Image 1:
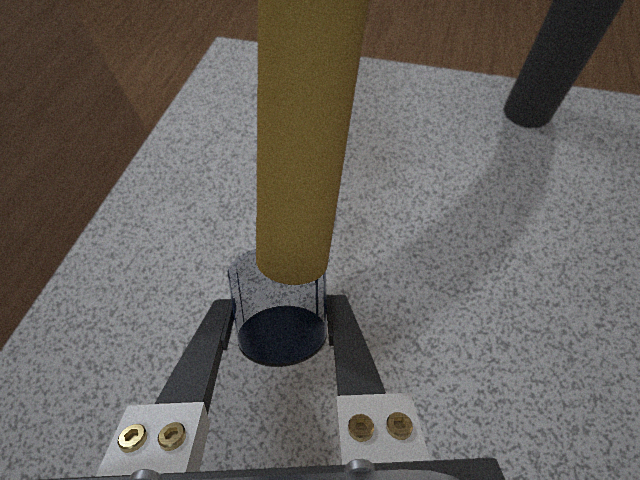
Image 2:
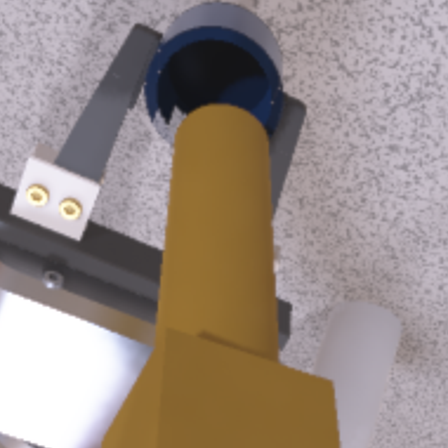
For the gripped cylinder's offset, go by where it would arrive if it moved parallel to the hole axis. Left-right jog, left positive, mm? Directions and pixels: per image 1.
4.2 mm

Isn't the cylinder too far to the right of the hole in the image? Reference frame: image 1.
Yes

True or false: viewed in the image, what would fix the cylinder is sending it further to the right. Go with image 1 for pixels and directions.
False

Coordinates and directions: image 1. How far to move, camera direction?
7.1 mm away from the camera.

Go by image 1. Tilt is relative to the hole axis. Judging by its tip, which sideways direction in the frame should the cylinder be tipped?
Right

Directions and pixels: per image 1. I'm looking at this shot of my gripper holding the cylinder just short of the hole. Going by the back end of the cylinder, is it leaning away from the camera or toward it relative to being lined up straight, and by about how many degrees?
Toward the camera, 11.3°

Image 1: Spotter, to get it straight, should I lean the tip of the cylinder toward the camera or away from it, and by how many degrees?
Toward the camera, 11.3°
